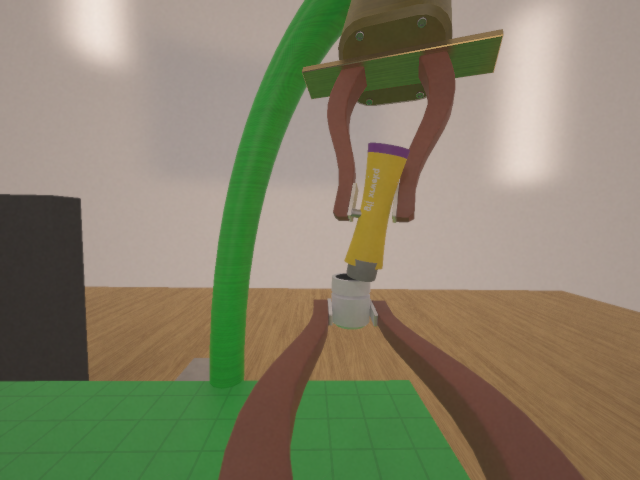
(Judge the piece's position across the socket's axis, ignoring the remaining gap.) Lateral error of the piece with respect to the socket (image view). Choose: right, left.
Right

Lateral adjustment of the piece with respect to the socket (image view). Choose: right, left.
Left

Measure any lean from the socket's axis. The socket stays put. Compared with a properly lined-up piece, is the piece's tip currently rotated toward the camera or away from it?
The tip is rotated 5° away from the camera.

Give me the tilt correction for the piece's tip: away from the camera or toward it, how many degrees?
Toward the camera, 5°

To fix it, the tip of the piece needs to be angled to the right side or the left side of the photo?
It needs to be angled to the right side.

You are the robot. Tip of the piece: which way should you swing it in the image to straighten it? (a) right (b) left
a

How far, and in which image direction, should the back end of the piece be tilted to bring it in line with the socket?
10° to the left
